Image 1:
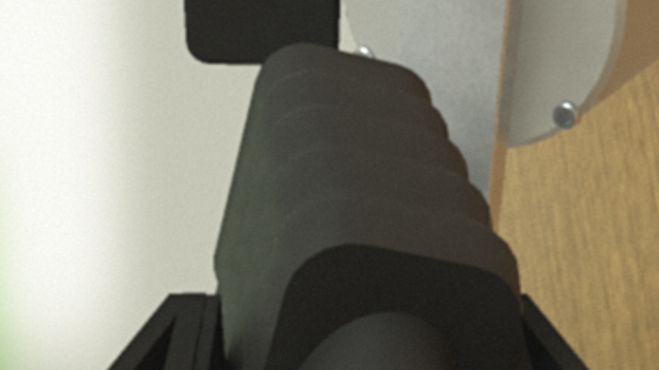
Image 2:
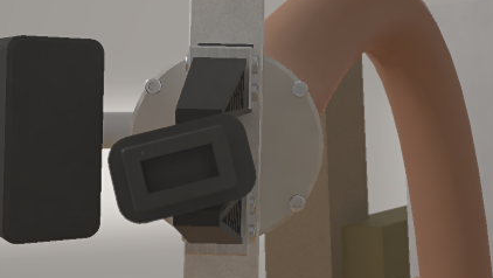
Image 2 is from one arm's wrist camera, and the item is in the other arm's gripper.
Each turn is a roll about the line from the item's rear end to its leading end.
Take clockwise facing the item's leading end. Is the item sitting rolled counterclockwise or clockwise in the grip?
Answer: Counterclockwise
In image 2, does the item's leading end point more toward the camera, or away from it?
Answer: Toward
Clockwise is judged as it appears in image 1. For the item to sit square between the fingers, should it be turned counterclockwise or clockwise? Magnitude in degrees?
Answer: 15° counterclockwise
